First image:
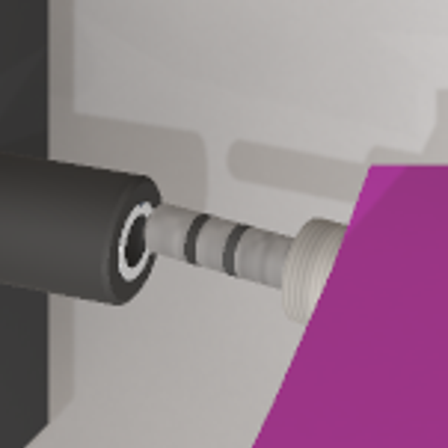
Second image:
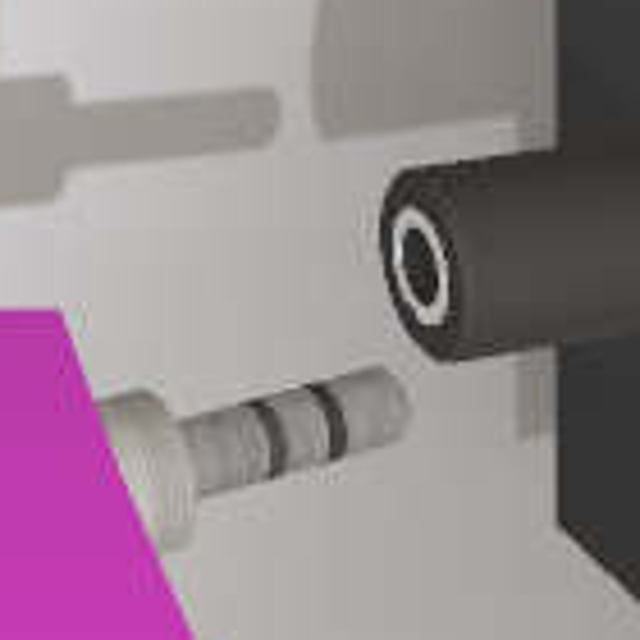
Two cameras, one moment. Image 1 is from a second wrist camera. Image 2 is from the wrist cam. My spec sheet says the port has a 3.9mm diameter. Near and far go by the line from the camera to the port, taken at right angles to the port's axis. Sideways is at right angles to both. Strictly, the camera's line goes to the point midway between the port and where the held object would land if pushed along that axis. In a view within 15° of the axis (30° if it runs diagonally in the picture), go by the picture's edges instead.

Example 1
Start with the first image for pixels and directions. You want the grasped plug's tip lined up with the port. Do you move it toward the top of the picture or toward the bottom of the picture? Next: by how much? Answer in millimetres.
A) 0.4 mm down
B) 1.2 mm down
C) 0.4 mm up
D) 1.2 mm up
B

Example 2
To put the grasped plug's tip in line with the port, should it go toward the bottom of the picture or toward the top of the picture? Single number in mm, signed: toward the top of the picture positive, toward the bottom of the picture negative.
-1.2

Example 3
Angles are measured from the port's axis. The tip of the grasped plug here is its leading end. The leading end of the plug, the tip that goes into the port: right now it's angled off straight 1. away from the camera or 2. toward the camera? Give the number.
1

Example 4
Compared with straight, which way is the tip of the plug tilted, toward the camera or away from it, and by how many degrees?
Away from the camera, 7°

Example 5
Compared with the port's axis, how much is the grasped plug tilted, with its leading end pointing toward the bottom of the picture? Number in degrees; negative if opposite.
-4

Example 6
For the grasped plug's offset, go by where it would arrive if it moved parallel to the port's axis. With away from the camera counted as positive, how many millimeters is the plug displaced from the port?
-6.2 mm

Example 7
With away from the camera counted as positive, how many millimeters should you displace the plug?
6.2 mm
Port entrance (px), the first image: [136, 240]
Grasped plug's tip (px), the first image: [153, 226]
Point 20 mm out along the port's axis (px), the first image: [367, 282]
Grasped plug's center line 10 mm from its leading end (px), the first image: [262, 256]
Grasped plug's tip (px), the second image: [393, 401]
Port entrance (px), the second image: [420, 266]
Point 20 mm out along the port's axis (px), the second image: [65, 323]
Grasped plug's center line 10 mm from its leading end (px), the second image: [227, 449]
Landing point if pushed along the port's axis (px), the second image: [468, 388]
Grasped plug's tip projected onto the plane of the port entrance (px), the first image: [105, 217]

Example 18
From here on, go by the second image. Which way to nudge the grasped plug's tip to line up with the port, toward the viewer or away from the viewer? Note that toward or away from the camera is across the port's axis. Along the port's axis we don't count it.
Away

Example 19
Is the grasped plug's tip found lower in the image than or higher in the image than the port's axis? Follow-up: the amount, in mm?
Lower, 5.9 mm
